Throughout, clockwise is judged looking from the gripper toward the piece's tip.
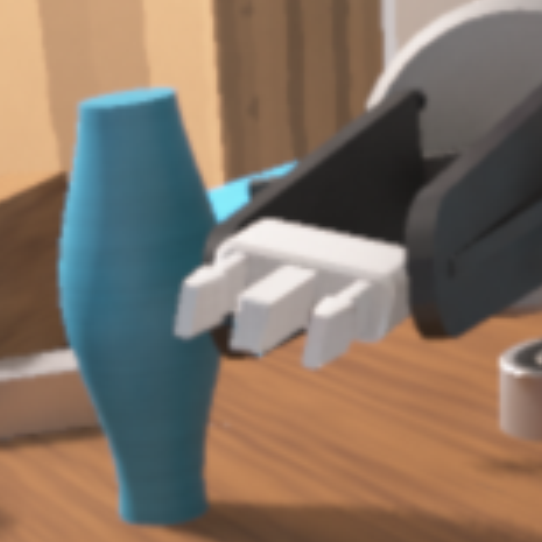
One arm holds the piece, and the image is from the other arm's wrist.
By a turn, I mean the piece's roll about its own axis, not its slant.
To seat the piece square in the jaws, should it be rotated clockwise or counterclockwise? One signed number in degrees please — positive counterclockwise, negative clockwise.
-18.6
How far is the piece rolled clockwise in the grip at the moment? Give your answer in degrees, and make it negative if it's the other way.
-18.6
